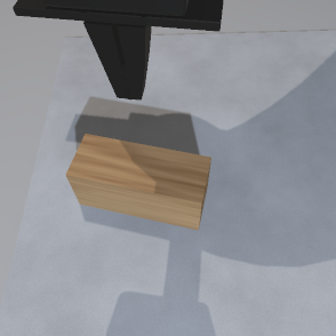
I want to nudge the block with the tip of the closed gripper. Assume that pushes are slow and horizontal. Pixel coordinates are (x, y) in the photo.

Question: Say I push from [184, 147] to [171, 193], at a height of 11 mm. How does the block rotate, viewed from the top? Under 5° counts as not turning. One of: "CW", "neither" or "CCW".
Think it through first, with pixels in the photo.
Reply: In the photo, it goes mostly down.
The center of mass is at [141, 181]. Projected to the push's height, it's at [142, 187].
The push's line passes right of the center of mass.
Pushing down, right of the center of mass, turns it clockwise.
Answer: CW
